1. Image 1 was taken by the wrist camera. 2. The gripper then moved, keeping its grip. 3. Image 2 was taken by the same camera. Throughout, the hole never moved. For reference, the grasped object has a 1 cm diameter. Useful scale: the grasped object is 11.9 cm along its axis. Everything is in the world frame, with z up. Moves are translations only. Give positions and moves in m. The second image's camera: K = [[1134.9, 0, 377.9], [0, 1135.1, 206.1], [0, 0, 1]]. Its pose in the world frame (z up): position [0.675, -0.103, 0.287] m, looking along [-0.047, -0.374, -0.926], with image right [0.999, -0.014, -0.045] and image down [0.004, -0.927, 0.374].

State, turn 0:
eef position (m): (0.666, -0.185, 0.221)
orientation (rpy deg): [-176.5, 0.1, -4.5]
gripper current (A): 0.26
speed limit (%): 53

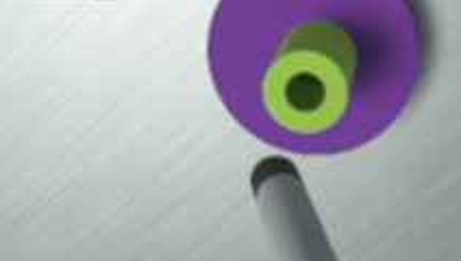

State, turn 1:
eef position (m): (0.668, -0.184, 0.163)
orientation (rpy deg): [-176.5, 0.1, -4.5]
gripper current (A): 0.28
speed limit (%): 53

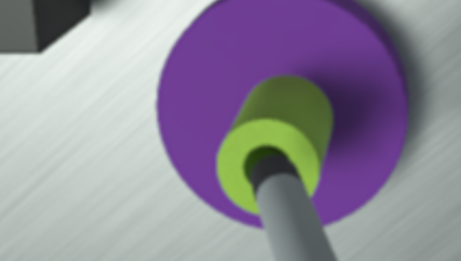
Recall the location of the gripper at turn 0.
(0.666, -0.185, 0.221)
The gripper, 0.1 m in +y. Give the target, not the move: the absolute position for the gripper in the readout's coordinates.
(0.668, -0.084, 0.163)
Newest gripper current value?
0.28 A
